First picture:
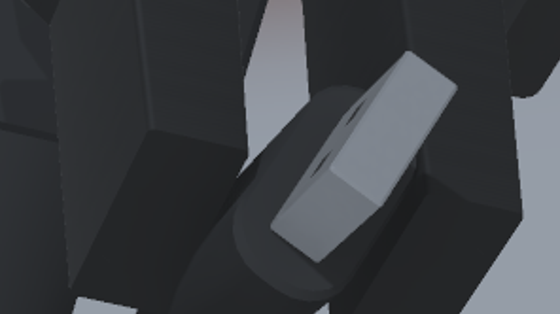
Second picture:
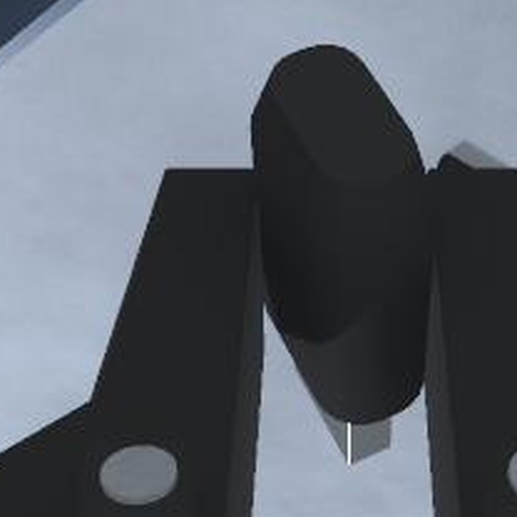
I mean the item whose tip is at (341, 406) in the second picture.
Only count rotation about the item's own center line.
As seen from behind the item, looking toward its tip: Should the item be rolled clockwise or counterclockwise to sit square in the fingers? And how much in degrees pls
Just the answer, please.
Clockwise, 27°
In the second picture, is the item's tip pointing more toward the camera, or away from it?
Away
